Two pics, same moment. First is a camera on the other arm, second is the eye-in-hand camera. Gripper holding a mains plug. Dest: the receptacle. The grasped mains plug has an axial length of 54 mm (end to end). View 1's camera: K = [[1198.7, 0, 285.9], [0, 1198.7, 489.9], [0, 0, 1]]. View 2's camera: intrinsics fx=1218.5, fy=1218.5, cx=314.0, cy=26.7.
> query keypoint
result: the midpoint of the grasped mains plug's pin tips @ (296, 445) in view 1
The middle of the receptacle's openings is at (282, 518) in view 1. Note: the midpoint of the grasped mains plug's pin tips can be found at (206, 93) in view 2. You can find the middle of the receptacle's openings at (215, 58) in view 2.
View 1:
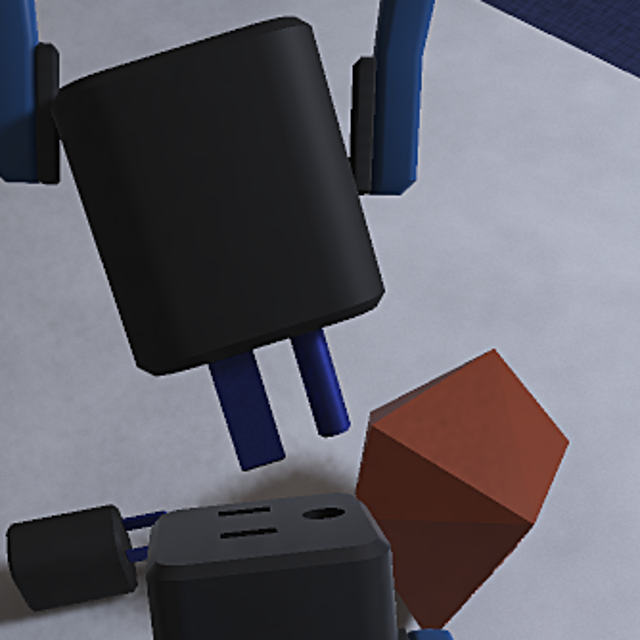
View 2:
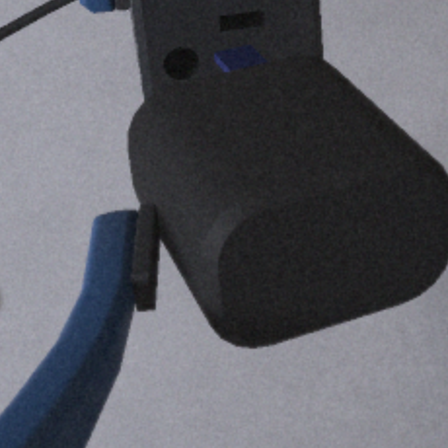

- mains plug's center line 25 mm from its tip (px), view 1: (243, 273)
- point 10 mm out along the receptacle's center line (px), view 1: (275, 448)
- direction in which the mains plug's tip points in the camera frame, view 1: [0.29, 0.93, 0.23]
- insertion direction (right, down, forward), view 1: [0.09, 0.97, 0.22]
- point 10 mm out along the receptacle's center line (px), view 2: (223, 83)
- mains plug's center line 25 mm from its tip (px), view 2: (259, 158)
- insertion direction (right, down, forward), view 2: [-0.20, -0.38, 0.90]
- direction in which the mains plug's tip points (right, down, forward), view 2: [-0.39, -0.34, 0.86]
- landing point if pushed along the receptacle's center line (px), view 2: (199, 68)
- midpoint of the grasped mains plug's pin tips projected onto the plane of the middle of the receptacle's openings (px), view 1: (302, 513)

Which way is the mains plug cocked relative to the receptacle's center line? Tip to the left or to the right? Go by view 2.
left

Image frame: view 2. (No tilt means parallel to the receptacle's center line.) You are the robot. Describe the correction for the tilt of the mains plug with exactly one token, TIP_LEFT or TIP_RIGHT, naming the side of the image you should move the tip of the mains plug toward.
TIP_RIGHT

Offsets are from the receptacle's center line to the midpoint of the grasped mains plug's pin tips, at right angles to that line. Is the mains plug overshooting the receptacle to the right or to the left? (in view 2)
left

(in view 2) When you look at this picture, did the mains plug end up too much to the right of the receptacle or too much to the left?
left
